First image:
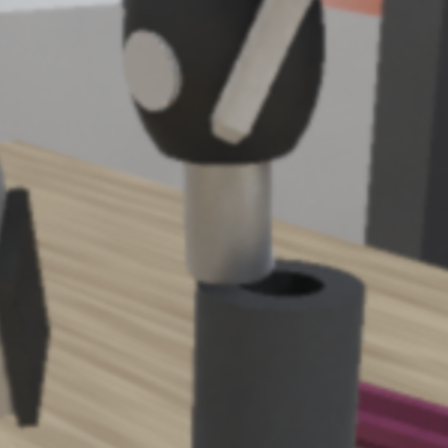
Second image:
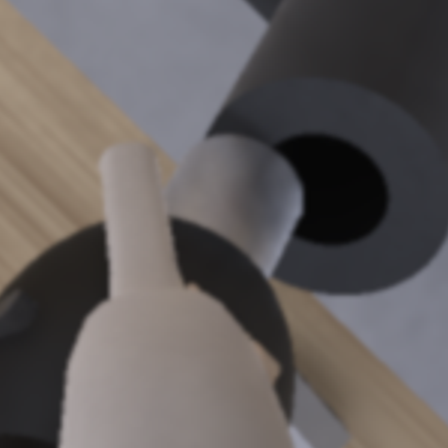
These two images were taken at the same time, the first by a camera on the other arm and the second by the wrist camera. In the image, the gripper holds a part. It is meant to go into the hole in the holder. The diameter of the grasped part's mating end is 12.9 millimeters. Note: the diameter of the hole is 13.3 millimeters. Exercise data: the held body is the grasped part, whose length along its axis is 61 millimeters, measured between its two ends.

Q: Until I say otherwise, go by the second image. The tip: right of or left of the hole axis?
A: Left

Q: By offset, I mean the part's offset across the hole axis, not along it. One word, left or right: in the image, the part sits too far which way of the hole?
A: left

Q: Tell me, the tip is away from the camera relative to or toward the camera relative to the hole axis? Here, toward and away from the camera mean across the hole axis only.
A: Away

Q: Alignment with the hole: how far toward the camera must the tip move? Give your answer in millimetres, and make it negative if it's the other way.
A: 2

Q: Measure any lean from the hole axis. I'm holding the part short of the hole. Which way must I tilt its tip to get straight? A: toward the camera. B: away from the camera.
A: B
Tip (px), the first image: (229, 269)
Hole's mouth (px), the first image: (280, 283)
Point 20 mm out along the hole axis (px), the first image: (287, 149)
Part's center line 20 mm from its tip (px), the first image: (226, 137)
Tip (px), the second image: (241, 185)
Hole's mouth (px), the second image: (321, 190)
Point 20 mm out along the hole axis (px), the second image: (272, 305)
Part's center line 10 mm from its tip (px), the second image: (208, 244)
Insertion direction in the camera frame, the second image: [0.41, -0.48, 0.78]
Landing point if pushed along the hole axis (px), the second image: (245, 177)
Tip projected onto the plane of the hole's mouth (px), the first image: (229, 280)

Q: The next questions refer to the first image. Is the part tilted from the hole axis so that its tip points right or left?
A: Right

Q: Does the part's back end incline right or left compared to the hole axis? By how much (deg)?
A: 3.0° left
